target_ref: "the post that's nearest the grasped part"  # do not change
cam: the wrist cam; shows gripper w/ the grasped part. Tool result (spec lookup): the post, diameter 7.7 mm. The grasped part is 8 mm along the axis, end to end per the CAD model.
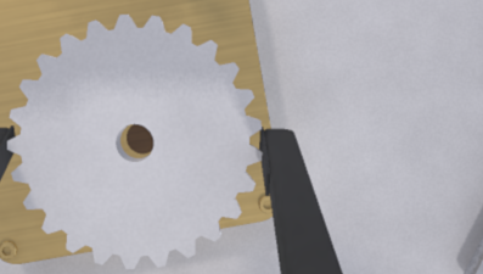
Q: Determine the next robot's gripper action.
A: It's lined up and straight, so slide it straight on.
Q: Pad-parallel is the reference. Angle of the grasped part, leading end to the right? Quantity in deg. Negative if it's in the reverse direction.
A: 0
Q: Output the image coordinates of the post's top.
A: [142, 137]
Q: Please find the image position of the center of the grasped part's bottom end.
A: [138, 140]
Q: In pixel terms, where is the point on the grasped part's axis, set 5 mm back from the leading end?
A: [136, 142]
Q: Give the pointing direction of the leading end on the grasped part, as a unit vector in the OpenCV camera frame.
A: [0.00, -0.05, 1.00]
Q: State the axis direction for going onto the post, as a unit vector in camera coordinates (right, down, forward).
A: [0.00, -0.05, 1.00]
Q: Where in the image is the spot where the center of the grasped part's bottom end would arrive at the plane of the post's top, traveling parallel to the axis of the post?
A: [142, 137]
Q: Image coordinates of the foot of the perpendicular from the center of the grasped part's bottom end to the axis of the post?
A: [138, 140]
